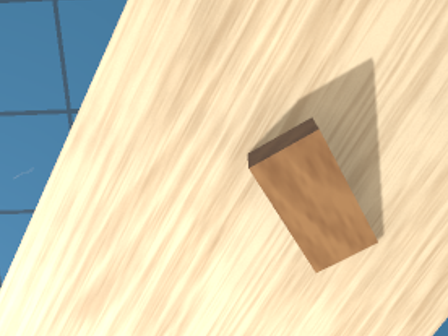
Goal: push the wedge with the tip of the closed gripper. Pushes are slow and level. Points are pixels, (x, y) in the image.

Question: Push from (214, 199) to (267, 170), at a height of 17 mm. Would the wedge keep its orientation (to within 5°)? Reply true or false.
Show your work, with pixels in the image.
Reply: In the image, it goes mostly right.
The center of mass is at (307, 187). Projected to the push's height, it's at (309, 193).
The push's line passes above the center of mass.
Pushing right, above the center of mass, turns it clockwise.
Answer: false
